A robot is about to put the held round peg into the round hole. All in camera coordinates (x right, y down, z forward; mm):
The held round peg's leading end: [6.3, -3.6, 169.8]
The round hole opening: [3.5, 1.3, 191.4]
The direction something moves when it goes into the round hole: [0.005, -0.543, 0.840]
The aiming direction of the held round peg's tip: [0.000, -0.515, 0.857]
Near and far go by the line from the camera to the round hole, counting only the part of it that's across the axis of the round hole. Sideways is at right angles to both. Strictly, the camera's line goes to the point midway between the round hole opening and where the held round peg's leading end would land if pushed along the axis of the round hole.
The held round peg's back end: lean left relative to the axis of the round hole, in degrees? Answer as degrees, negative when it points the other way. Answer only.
-0.3
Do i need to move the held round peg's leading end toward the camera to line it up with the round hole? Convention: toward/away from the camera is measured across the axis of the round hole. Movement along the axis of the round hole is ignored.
No
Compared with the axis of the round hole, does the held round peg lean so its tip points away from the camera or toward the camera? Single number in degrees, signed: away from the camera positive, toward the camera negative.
1.9
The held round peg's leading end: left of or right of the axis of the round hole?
Right
